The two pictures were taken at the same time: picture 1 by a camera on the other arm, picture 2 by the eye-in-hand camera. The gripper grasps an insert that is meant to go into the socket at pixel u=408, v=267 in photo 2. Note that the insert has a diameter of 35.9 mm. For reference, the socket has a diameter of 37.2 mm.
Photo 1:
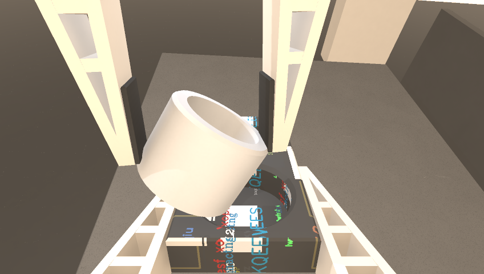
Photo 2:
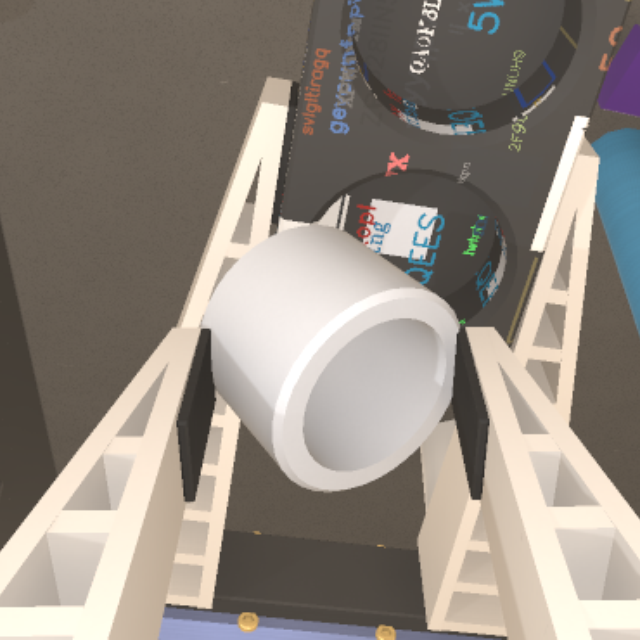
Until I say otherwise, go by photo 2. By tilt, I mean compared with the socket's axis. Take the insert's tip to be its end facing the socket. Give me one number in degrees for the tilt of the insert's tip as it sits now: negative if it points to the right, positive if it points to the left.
+33°
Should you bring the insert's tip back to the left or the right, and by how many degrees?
The right, 33°
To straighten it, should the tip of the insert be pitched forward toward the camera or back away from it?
The tip should be pitched forward toward the camera.
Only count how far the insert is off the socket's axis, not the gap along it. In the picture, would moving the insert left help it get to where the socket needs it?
No
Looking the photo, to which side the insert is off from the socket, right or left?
Left
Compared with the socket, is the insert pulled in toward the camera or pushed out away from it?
Pushed out
